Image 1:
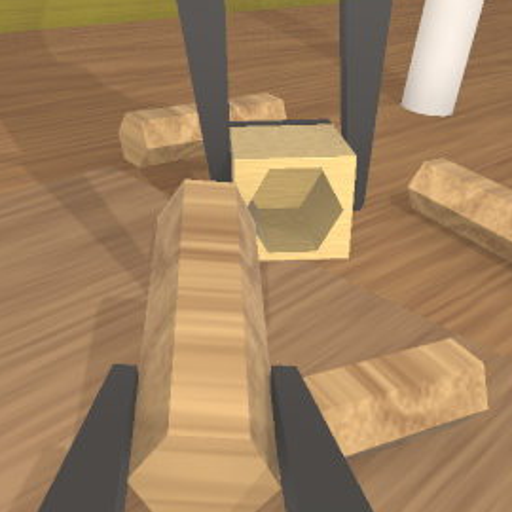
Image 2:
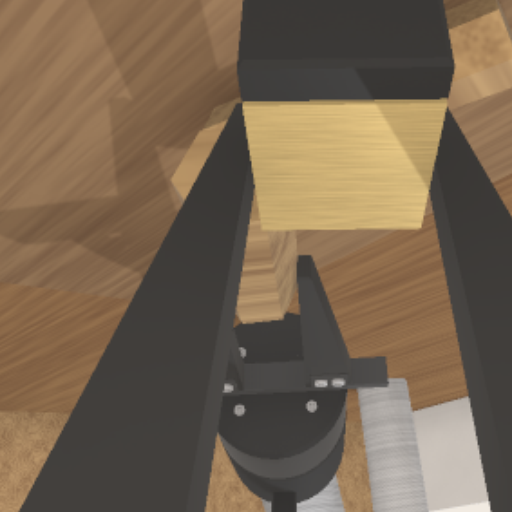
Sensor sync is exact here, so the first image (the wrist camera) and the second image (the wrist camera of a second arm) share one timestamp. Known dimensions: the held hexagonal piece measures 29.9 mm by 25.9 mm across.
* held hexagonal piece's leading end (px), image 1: [206, 220]
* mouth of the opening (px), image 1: [293, 211]
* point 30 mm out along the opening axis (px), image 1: [306, 246]
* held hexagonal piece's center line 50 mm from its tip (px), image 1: [205, 316]
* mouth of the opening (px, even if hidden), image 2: [339, 171]
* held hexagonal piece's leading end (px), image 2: [231, 173]
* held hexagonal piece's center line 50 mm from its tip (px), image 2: [248, 240]
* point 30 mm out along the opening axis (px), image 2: [338, 232]
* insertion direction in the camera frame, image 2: [-0.01, -0.63, -0.78]
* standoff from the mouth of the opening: 2.3 mm
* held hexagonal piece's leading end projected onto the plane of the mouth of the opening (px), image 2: [230, 168]
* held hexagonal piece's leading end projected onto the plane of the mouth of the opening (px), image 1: [206, 218]
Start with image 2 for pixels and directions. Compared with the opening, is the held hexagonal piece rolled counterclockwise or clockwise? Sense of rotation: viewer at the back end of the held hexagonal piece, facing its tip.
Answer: clockwise
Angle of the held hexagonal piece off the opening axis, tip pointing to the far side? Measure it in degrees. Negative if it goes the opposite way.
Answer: -10
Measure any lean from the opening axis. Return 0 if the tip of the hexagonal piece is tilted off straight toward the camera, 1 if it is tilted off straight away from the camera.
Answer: 0
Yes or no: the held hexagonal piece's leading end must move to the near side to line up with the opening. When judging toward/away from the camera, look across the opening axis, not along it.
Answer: yes
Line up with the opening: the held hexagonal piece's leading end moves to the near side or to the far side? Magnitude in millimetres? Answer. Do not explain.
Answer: near side, 4.0 mm
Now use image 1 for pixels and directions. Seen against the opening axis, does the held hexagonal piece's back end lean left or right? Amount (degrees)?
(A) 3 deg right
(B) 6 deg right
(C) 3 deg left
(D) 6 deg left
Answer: C
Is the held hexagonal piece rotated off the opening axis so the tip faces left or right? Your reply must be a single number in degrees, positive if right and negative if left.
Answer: +3
